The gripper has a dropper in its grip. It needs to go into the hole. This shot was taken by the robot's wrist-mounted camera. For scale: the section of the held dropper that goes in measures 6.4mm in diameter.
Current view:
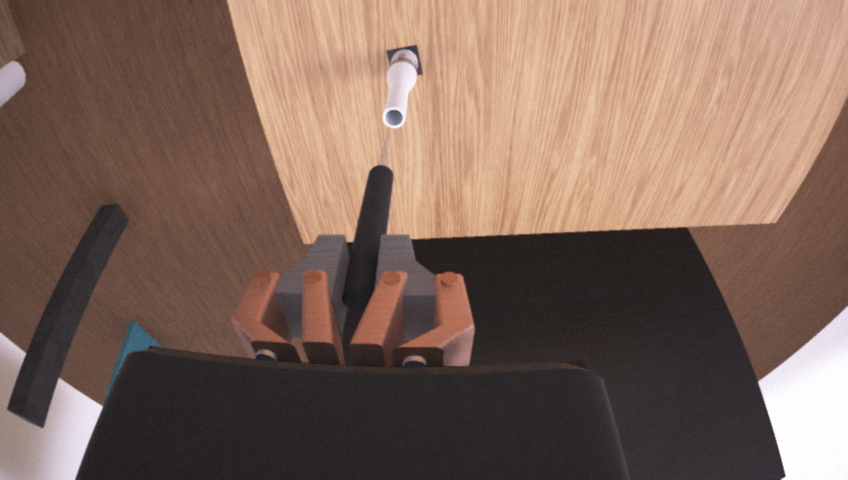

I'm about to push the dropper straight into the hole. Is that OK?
Yes. It's lined up and straight, so push it straight in.
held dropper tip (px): [390, 126]
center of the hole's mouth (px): [394, 117]
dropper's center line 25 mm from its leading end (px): [386, 145]
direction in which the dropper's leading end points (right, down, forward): [0.00, -0.63, 0.77]
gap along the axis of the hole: 18 mm
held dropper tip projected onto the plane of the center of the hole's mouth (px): [392, 115]
